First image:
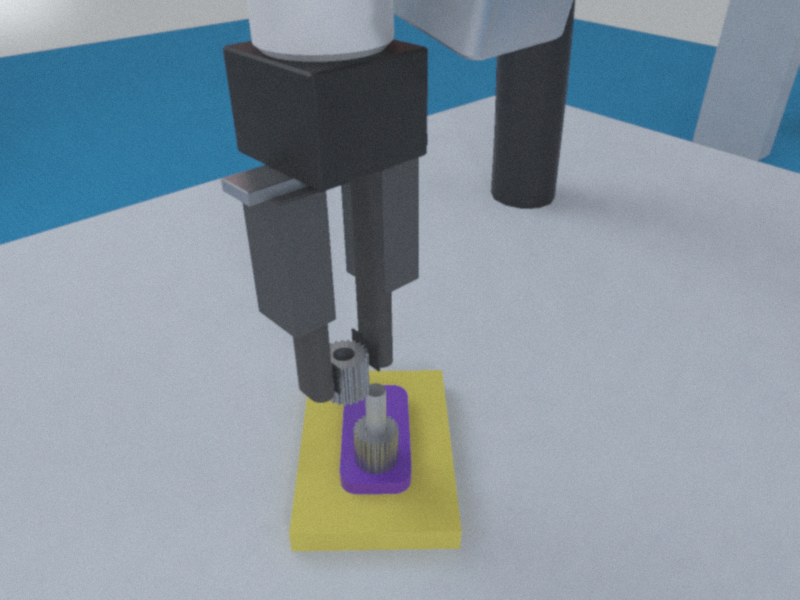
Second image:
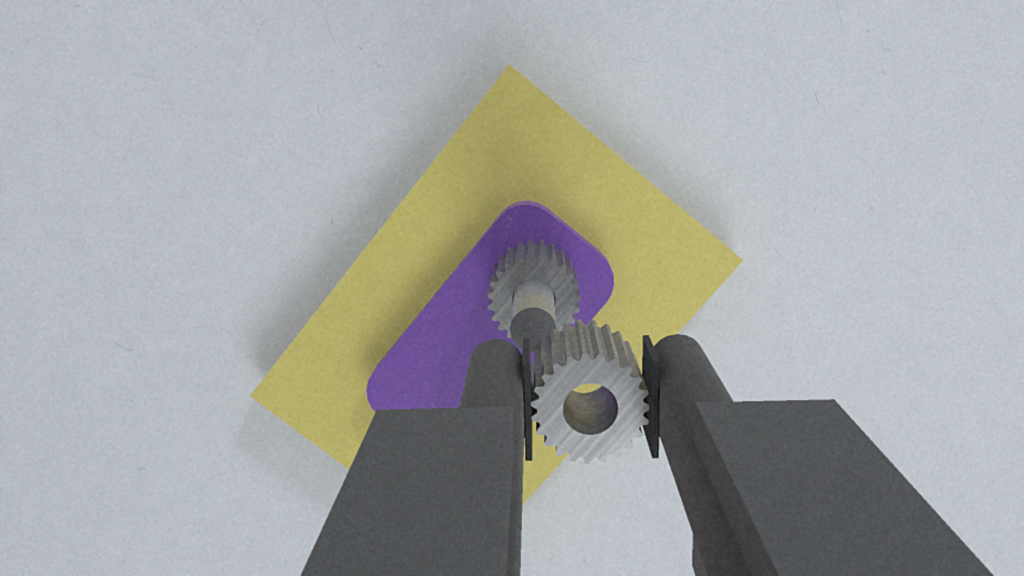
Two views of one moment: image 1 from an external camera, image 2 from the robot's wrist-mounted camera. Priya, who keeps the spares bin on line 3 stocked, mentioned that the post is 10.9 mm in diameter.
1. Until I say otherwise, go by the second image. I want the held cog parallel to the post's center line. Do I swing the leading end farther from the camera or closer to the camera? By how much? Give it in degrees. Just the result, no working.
Farther, 2°

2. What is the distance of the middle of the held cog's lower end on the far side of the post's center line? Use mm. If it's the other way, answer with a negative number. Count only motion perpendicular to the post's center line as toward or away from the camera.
10.6

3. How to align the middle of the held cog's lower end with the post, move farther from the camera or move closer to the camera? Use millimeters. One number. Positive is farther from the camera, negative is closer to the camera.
-10.6
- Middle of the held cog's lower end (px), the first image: (346, 389)
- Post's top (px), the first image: (375, 389)
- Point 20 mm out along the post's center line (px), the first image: (375, 360)
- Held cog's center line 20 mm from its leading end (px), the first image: (344, 359)
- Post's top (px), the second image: (533, 329)
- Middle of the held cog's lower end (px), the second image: (584, 369)
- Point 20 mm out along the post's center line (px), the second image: (532, 355)
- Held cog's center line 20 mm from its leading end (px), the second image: (589, 402)
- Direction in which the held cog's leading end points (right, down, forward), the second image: [0.03, -0.25, 0.97]
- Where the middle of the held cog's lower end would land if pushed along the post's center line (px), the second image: (583, 369)
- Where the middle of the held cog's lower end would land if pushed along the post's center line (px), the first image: (346, 390)
